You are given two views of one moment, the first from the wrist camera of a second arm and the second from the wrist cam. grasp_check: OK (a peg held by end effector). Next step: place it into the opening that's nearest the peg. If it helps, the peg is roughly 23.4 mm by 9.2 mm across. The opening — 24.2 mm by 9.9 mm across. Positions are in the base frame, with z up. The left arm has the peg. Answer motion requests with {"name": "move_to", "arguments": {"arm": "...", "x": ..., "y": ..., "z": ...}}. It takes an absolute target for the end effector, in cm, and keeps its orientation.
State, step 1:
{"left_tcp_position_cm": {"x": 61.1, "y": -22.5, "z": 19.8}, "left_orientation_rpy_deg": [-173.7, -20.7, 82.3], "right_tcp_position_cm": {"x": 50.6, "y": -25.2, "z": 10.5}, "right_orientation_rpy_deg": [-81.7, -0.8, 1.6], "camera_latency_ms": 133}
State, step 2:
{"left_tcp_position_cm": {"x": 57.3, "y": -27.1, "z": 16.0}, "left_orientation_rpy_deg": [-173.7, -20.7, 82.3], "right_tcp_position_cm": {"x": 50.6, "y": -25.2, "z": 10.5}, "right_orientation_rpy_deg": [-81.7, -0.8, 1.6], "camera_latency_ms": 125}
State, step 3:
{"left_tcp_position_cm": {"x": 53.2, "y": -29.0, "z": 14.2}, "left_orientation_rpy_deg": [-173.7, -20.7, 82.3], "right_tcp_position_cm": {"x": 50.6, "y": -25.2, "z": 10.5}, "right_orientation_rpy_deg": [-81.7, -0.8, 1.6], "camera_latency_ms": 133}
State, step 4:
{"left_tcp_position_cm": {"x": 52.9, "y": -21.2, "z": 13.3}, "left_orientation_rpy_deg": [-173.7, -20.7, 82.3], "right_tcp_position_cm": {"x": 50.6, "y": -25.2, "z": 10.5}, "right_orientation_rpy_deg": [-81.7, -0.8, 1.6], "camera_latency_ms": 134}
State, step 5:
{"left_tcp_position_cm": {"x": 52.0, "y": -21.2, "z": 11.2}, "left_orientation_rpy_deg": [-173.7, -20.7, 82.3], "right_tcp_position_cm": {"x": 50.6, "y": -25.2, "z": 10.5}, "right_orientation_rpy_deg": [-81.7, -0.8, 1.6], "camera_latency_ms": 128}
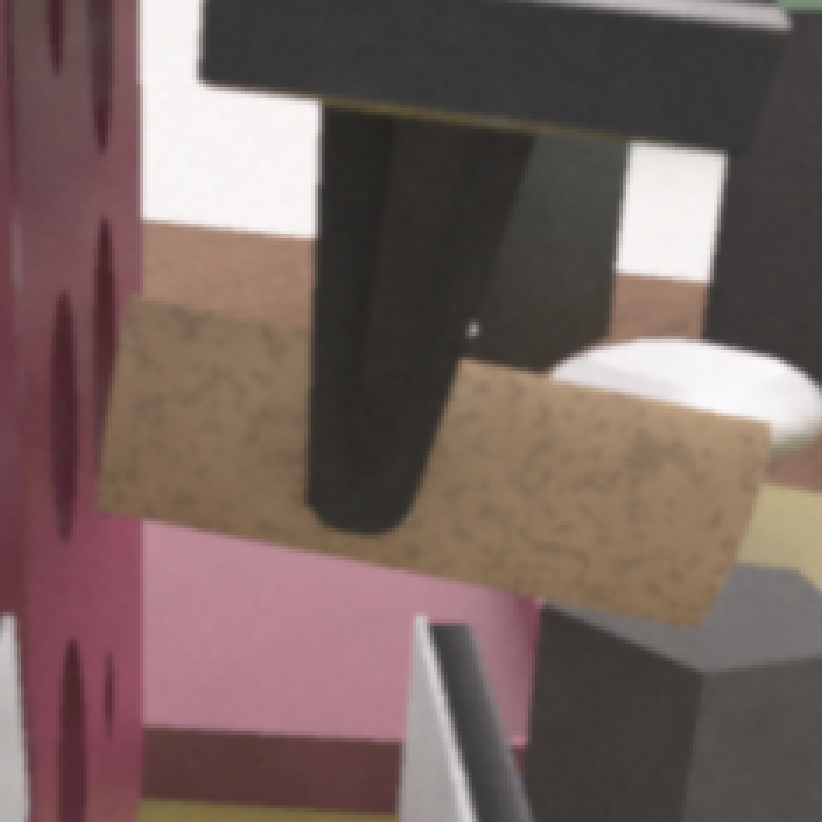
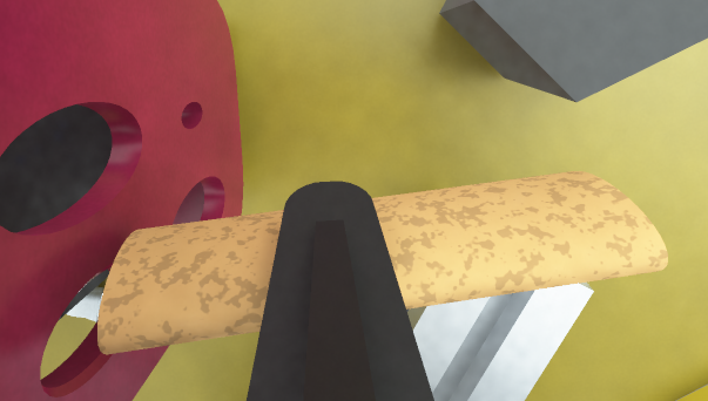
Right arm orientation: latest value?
[-81.7, -0.8, 1.6]
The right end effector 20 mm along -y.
{"name": "move_to", "arguments": {"arm": "right", "x": 50.6, "y": -27.2, "z": 10.5}}
